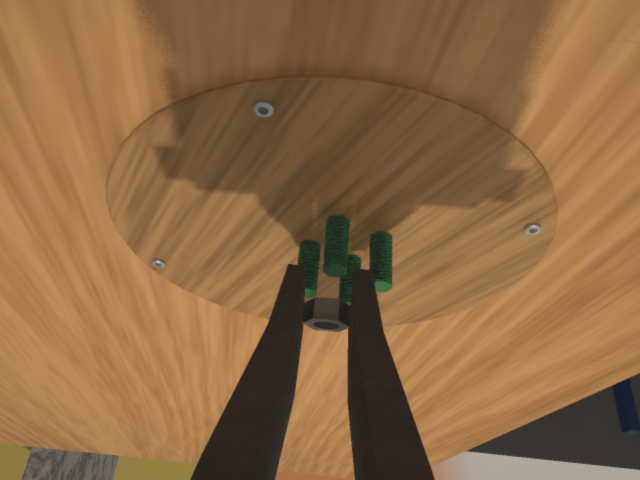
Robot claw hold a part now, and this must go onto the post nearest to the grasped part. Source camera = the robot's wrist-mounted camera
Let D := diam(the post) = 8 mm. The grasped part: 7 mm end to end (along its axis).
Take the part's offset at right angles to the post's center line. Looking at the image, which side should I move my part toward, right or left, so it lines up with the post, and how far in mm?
Right, 1.5 mm
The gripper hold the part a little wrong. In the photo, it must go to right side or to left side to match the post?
Right side
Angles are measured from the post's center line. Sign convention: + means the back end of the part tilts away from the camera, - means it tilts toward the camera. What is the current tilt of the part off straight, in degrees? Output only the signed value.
+7.0
